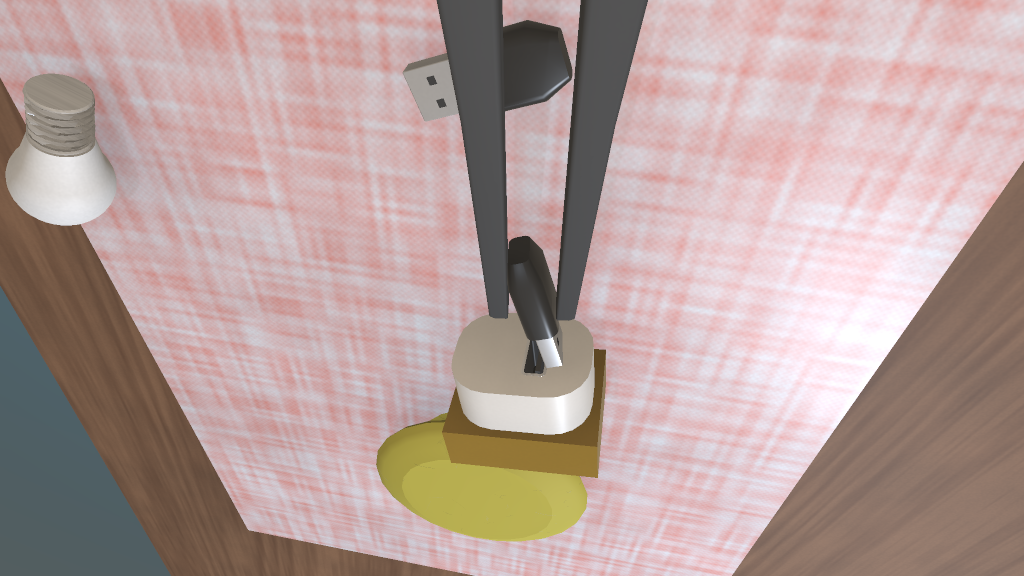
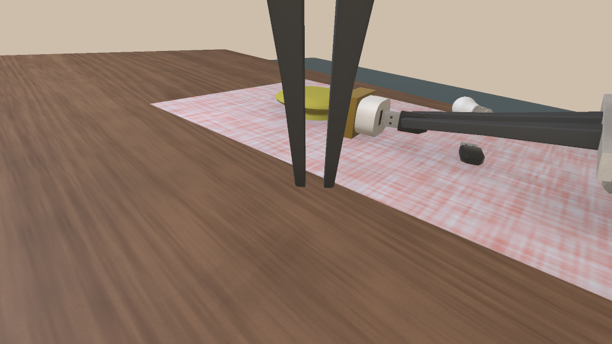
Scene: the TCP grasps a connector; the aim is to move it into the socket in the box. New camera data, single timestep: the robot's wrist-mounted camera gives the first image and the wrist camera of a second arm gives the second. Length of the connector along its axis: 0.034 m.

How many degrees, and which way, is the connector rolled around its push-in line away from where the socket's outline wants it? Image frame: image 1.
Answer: 8° counterclockwise.
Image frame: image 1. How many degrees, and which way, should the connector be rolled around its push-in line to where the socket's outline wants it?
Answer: 8° clockwise.
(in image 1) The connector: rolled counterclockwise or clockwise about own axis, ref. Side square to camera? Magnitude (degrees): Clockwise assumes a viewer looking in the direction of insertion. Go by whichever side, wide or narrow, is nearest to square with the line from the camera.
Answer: Clockwise, 14 degrees
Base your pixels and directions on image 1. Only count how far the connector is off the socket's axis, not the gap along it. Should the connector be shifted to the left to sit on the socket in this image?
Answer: Yes
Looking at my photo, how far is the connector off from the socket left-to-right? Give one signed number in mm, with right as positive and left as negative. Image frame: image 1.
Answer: +4.9 mm
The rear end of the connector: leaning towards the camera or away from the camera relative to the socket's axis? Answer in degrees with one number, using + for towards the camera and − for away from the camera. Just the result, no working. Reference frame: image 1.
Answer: -2
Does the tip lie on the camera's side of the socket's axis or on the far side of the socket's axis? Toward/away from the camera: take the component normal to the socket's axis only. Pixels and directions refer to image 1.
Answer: Camera's side
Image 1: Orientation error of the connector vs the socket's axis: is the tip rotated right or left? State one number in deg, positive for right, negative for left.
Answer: 10
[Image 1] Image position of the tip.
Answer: [554, 350]
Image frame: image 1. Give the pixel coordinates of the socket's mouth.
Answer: [536, 355]
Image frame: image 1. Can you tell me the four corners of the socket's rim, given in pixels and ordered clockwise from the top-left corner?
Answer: [530, 337], [549, 338], [542, 374], [523, 372]
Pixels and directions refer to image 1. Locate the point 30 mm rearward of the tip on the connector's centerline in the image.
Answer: [523, 264]
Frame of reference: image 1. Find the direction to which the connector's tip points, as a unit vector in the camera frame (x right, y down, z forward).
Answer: [0.28, 0.73, 0.62]
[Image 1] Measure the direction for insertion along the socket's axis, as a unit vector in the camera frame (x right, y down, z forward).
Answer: [0.10, 0.74, 0.67]
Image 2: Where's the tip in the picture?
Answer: [384, 118]
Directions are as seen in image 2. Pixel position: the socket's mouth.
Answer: [380, 117]
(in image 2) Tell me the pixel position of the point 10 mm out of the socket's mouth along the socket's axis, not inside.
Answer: [392, 120]
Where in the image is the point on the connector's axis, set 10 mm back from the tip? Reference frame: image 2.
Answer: [396, 120]
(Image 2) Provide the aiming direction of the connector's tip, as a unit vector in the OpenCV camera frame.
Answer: [-0.93, -0.21, 0.30]
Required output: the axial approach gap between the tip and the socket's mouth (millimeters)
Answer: 4.7 mm
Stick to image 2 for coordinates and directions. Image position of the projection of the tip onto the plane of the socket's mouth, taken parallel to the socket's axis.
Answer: [378, 116]
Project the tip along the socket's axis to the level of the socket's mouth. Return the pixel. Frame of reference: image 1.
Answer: [555, 362]
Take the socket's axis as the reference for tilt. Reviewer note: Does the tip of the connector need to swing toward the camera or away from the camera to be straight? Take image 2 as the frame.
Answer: The tip needs to swing 10° away from the camera.
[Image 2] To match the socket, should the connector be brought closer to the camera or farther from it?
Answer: Farther
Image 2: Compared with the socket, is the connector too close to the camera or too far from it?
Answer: Too close
